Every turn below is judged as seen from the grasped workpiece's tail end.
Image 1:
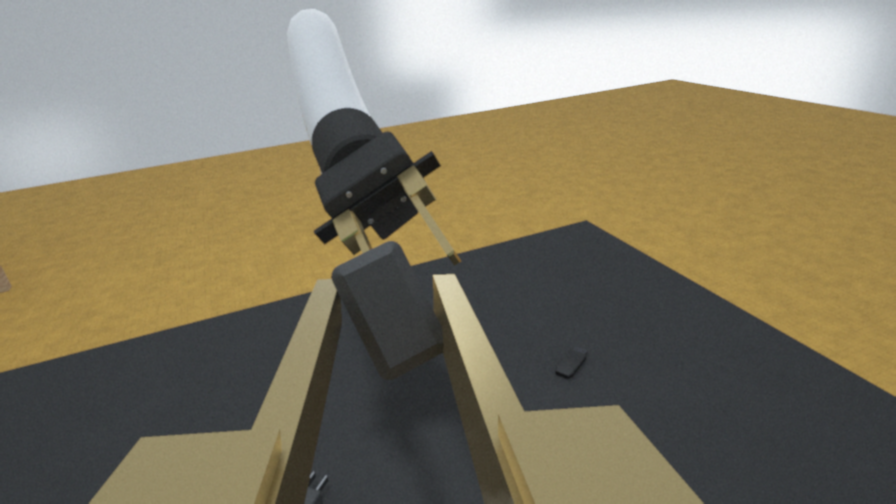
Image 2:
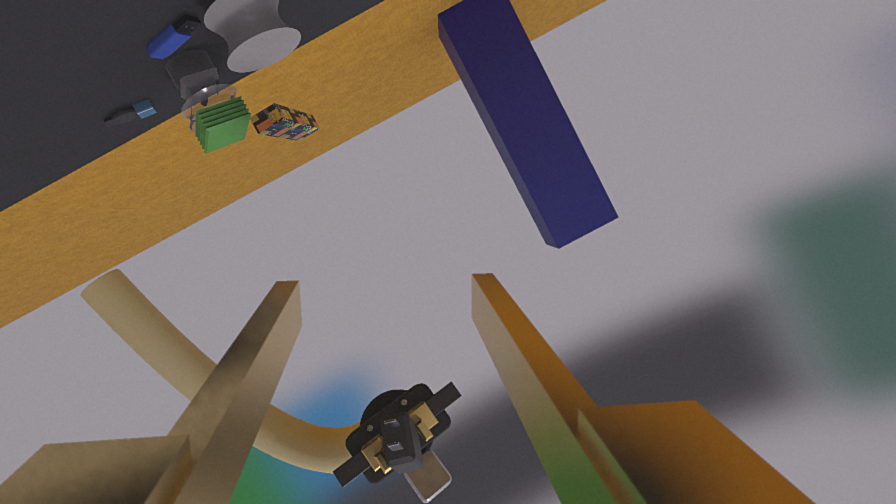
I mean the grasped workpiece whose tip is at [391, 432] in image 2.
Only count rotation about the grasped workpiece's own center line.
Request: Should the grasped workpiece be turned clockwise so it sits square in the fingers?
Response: Yes
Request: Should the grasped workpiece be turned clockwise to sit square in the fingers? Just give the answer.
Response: Yes
